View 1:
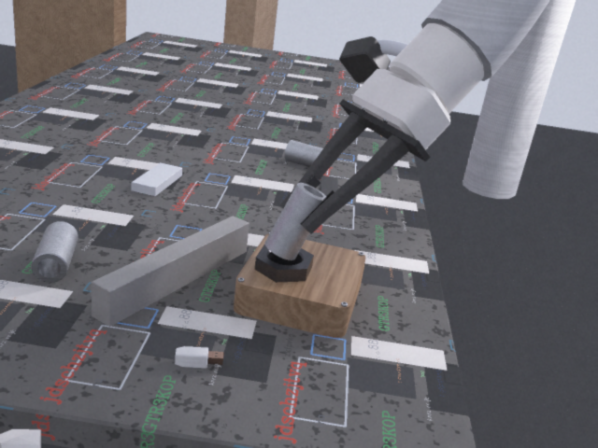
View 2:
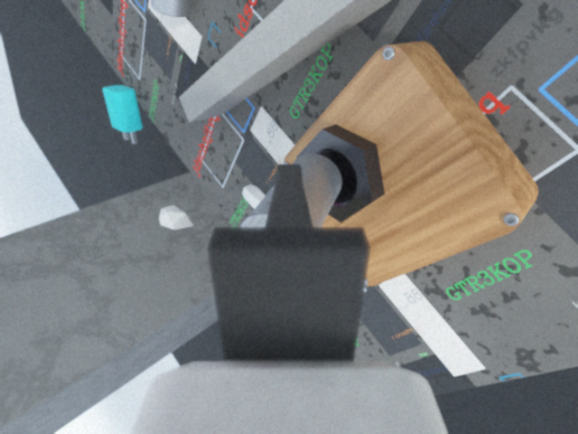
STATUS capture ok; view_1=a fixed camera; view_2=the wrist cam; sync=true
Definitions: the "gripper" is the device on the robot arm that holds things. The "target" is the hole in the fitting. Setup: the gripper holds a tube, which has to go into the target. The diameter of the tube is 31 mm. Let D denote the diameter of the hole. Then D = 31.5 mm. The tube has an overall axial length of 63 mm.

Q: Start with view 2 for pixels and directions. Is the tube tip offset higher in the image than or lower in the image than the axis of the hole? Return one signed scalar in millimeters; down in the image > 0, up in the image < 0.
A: -3.7

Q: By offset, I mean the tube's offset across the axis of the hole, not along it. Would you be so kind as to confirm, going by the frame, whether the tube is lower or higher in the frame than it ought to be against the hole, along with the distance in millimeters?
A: Higher, 3.7 mm

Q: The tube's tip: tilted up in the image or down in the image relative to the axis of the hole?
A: Up

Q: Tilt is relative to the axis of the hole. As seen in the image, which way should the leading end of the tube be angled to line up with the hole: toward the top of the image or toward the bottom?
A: bottom

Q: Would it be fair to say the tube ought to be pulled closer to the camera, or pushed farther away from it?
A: pulled

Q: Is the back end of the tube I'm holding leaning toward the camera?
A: Yes.
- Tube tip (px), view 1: (280, 250)
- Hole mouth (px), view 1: (285, 256)
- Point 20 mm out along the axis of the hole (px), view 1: (287, 236)
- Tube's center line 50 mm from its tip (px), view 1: (306, 203)
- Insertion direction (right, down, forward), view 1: [-0.13, 0.89, 0.43]
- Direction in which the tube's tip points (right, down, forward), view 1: [-0.47, 0.83, 0.28]
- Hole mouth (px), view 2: (331, 178)
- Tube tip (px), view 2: (315, 179)
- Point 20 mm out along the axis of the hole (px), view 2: (309, 189)
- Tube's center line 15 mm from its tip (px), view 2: (306, 192)
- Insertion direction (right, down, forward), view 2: [0.68, -0.38, 0.63]
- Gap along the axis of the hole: 7.0 mm
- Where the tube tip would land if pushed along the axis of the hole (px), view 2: (322, 175)
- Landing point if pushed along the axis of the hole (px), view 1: (279, 257)

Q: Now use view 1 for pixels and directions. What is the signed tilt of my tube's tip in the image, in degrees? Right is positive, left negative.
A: -21°

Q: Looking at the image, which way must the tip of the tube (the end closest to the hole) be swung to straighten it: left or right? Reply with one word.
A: right
